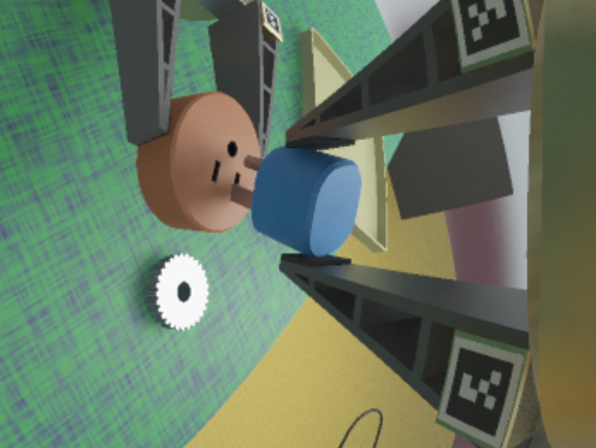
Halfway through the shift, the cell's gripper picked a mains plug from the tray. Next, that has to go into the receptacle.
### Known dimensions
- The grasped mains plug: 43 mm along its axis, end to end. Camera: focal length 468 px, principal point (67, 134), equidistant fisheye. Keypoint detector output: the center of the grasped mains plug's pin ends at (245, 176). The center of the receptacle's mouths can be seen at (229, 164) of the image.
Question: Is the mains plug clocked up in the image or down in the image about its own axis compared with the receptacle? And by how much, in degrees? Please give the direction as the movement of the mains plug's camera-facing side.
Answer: down, 27°

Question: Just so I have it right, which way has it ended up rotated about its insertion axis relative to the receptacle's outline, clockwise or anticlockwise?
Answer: Anticlockwise

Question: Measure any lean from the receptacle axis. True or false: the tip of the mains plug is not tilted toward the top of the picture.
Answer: False

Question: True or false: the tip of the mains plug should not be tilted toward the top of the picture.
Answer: True

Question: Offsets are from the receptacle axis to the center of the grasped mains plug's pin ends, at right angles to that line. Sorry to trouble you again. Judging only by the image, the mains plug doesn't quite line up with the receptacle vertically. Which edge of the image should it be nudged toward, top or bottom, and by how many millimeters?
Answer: Top, 4.7 mm

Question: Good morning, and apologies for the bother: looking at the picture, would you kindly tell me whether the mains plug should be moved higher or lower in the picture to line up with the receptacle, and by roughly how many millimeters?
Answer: Higher, by 4.7 mm

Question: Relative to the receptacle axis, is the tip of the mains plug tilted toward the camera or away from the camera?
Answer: away

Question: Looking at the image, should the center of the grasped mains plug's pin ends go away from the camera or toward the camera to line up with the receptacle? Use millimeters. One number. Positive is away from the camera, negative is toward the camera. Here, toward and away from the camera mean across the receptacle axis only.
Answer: -5.7

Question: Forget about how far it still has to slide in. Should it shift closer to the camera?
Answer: Yes

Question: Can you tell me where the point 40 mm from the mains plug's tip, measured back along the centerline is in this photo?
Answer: (331, 208)

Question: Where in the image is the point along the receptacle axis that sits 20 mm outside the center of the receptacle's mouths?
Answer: (274, 162)

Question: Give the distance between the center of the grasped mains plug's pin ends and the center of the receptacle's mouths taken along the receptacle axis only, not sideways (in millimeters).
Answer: 3.1 mm

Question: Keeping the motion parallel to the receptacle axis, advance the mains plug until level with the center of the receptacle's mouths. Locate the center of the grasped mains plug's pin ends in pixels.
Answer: (238, 176)
